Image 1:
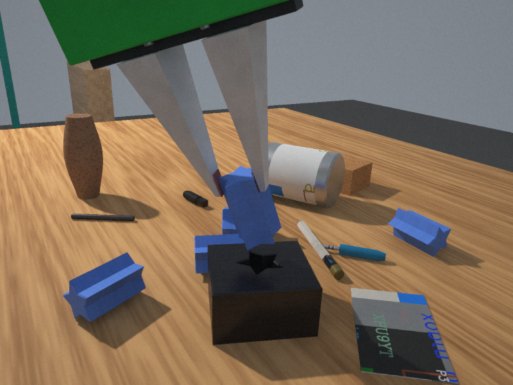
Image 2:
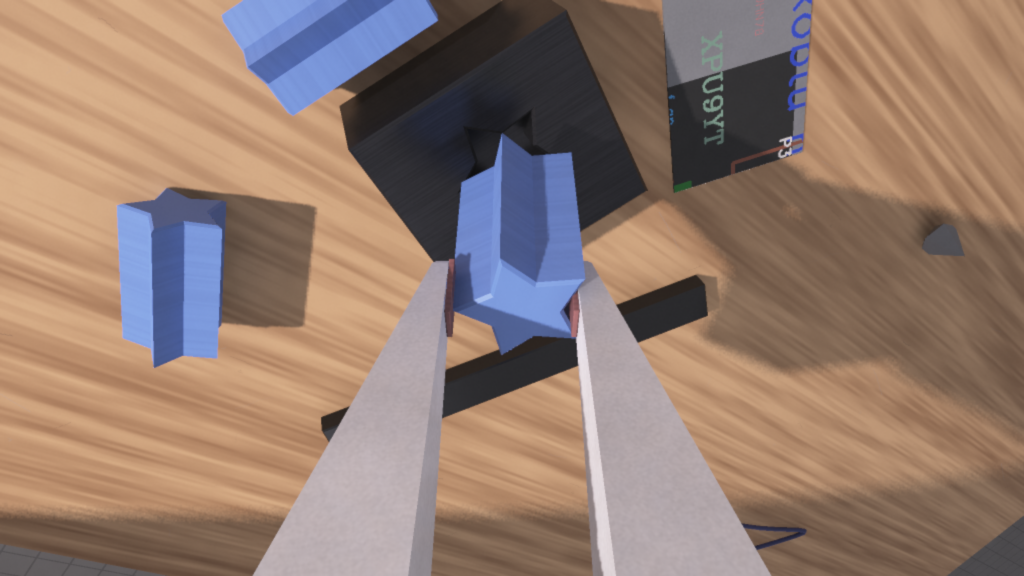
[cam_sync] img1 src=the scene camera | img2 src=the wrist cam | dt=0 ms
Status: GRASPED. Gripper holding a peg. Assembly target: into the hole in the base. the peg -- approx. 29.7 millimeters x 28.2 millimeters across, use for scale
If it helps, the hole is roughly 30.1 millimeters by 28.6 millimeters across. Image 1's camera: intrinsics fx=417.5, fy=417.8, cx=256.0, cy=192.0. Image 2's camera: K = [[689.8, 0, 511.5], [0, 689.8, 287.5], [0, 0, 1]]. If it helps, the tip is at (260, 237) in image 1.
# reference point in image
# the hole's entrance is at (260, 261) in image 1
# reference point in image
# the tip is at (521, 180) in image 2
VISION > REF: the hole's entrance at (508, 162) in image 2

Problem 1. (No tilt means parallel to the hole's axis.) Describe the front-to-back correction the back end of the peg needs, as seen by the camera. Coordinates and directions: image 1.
Leaning away from the camera
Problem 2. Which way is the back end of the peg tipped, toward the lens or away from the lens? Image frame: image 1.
Toward the lens
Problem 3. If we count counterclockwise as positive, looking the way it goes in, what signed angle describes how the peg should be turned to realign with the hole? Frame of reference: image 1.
27°
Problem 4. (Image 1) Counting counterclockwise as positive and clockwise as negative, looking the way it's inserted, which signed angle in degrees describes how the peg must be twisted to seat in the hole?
27°
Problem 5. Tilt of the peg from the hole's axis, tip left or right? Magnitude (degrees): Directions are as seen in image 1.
18° right
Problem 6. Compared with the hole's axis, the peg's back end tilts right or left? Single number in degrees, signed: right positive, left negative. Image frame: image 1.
-18
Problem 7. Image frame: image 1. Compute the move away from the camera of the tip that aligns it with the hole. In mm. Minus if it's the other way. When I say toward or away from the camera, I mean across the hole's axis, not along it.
-2.3
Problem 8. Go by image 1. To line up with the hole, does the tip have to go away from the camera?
no
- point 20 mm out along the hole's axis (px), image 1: (261, 234)
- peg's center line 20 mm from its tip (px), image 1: (252, 212)
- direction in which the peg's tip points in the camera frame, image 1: [0.28, 0.86, 0.42]
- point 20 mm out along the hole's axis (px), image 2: (528, 192)
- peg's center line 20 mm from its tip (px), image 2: (521, 229)
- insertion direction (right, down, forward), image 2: [-0.27, -0.53, 0.80]
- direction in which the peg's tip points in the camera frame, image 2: [0.00, -0.70, 0.72]
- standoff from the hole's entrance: 16.8 mm
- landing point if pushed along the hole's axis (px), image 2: (504, 156)
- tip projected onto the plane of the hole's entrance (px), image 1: (260, 259)
